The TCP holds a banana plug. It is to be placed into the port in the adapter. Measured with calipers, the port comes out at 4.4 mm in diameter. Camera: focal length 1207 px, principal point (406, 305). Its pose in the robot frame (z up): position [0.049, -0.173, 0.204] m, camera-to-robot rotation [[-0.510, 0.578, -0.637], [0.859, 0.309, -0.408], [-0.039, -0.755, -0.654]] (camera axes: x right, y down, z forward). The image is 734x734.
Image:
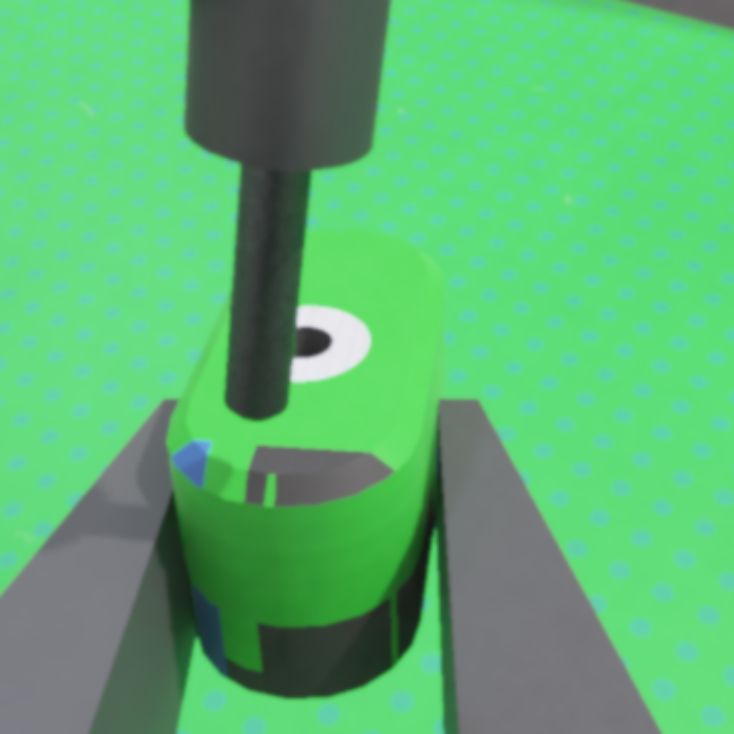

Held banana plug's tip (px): (255, 409)
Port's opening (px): (303, 342)
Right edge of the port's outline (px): (333, 340)
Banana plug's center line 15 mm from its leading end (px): (275, 183)
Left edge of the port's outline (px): (273, 345)
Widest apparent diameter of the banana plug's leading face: 46 px
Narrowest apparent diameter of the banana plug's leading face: 26 px
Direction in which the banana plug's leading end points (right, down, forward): [-0.13, 0.87, 0.48]
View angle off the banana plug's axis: 56°
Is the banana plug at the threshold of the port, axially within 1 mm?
No
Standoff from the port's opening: 5.4 mm
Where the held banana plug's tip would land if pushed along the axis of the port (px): (262, 477)
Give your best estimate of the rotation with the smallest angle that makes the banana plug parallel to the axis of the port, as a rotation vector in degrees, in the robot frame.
[5, 7, 1]
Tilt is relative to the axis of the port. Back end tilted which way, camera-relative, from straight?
Away from the camera.
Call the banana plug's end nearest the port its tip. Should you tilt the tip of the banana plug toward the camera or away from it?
away
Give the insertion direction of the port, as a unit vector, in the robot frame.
[0.15, 0.06, -0.99]
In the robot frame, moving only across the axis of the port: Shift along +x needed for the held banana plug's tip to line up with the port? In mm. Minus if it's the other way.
-13.8
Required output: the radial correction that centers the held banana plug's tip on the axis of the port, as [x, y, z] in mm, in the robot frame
[-13.8, -6.6, -2.4]
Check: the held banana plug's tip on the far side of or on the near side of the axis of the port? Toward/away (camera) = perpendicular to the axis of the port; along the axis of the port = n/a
Near side
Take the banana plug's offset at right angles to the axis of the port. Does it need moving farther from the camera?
Yes.
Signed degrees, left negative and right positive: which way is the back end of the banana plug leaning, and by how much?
+9°
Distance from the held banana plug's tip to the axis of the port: 15.4 mm
